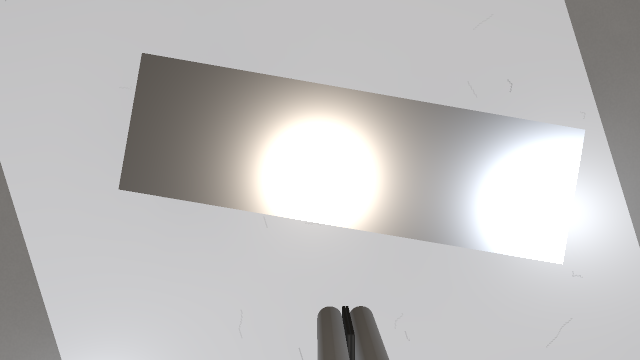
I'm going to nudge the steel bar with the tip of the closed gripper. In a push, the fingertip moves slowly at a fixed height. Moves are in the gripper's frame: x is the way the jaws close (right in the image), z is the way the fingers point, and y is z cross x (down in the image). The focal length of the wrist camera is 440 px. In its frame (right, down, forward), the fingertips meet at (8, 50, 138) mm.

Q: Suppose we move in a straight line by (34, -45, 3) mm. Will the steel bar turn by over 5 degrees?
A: Yes

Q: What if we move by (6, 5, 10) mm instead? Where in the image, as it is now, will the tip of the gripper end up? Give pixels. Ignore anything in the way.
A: (361, 341)

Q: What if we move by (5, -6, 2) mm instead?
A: (360, 318)

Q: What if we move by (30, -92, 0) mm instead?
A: (445, 39)
